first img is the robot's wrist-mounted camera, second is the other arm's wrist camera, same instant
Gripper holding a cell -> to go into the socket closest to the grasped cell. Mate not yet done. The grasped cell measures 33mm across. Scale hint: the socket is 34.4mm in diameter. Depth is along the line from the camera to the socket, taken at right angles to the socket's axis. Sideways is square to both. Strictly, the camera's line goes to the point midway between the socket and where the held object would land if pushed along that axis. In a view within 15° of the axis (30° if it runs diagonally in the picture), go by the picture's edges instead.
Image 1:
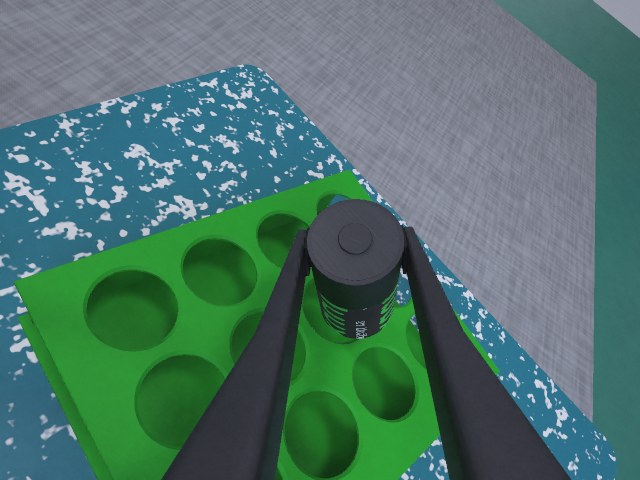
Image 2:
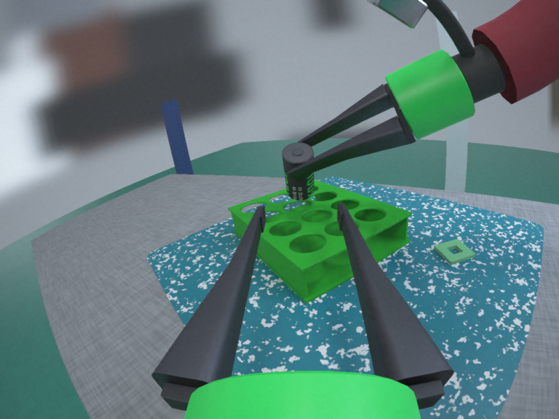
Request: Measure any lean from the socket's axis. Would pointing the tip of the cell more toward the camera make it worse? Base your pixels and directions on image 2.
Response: No
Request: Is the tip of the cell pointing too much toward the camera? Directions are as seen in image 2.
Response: No
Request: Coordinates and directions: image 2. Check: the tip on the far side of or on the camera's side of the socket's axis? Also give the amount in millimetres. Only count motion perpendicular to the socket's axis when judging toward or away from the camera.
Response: Camera's side, 0.8 mm
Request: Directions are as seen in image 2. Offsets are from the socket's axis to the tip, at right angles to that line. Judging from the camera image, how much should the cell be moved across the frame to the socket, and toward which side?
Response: 6.2 mm toward the left
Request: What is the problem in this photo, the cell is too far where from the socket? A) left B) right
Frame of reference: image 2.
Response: B
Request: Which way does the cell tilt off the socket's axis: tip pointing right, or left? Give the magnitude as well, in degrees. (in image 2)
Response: Left, 2°
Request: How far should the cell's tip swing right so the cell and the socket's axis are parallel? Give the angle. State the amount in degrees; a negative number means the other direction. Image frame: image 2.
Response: +2
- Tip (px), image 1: (356, 303)
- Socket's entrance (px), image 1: (336, 307)
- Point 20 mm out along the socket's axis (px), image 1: (356, 290)
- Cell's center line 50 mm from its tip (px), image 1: (355, 254)
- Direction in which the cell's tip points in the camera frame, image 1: [0.08, 0.47, 0.88]
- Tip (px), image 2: (300, 190)
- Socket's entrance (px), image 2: (297, 205)
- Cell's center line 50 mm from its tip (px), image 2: (298, 159)
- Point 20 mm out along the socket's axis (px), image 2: (295, 190)
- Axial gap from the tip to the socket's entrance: 19.3 mm
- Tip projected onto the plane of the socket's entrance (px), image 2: (302, 204)
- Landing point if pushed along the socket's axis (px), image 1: (337, 319)
